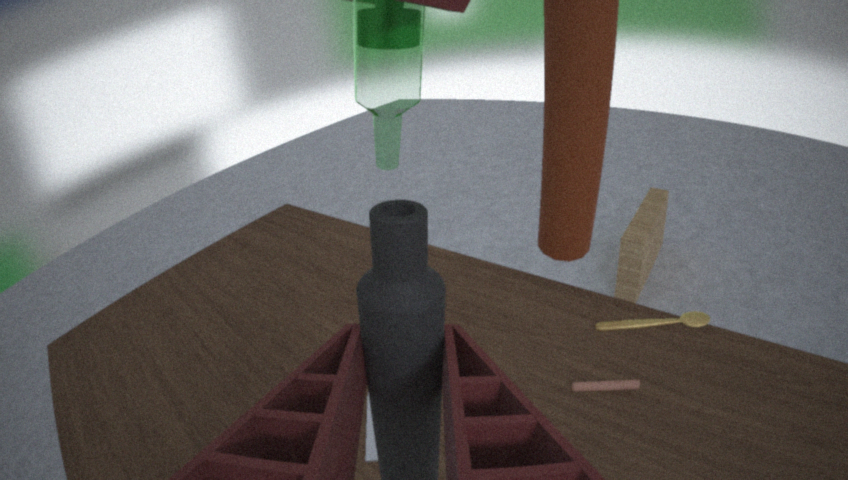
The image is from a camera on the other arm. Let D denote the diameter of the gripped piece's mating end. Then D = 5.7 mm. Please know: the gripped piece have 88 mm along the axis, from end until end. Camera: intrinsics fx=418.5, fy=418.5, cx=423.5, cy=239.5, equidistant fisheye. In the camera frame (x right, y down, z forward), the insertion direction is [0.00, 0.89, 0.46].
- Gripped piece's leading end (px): (387, 164)
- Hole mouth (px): (398, 209)
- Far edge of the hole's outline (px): (397, 202)
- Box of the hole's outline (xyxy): [380, 202, 416, 216]
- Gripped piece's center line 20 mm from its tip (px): (388, 71)
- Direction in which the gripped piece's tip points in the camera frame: [-0.05, 0.78, 0.63]
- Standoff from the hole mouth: 6 mm
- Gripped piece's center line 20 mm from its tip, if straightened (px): (384, 68)
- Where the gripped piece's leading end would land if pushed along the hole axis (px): (388, 191)
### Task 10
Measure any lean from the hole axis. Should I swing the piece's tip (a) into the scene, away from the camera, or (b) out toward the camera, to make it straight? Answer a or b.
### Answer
b
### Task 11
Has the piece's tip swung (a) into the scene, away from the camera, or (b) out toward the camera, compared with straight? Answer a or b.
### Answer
a
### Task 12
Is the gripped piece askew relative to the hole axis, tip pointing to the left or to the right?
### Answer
Left
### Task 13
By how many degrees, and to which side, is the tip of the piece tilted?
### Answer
2° to the left
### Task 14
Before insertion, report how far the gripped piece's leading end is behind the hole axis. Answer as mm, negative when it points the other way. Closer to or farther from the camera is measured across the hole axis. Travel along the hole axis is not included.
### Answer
10
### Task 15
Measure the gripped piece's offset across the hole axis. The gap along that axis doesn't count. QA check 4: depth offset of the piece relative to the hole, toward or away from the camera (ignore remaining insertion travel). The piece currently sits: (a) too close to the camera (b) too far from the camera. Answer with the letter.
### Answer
b
